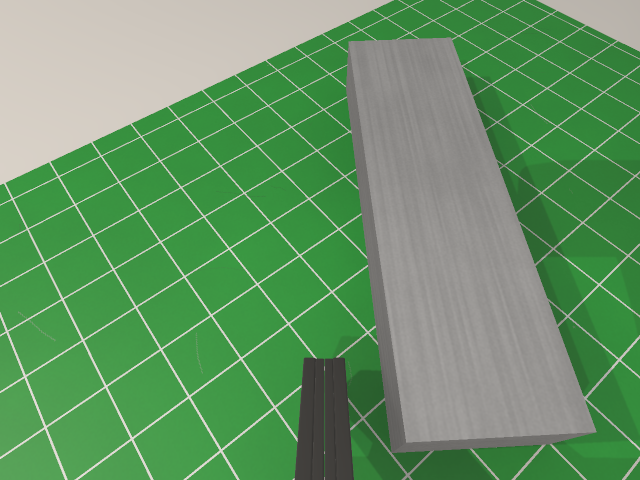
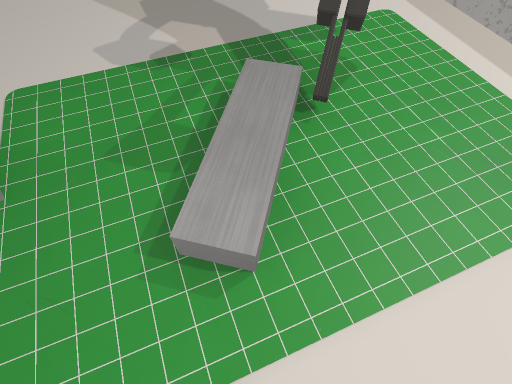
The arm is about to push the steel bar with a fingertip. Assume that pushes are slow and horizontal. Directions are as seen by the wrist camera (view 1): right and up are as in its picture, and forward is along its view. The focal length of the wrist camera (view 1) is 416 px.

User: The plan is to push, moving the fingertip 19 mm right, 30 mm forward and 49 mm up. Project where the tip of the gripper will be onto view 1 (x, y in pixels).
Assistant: [377, 206]

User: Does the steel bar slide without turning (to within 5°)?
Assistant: Yes

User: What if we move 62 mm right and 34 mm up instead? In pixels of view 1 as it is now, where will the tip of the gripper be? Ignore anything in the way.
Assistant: [556, 252]

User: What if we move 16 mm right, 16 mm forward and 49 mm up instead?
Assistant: [377, 202]
